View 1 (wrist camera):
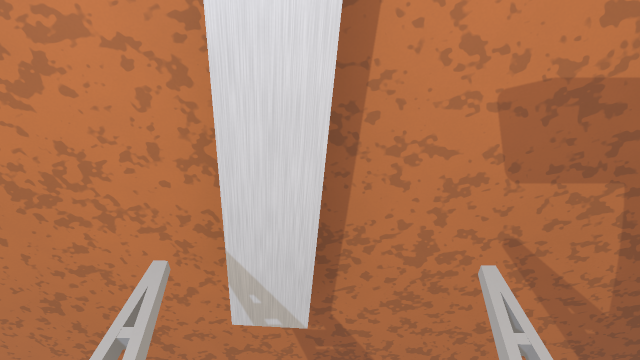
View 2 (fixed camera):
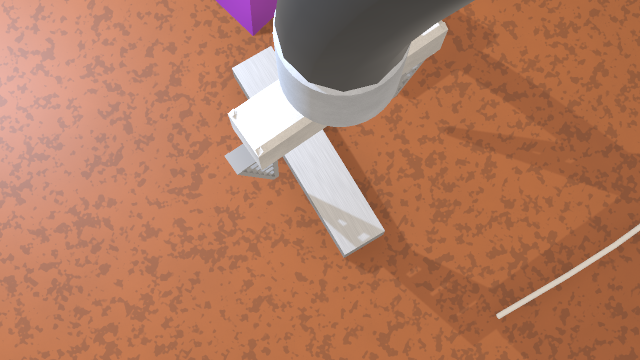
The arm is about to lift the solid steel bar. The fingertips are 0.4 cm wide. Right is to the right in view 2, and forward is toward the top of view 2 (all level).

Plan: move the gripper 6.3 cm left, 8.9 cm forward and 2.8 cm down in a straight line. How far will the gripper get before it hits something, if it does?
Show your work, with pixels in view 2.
Path of the gripper's tip: (333, 135) to (246, 25)
Height above the table: 4.3 cm to 1.5 cm
Nothing is in the way.
Answer: All the way
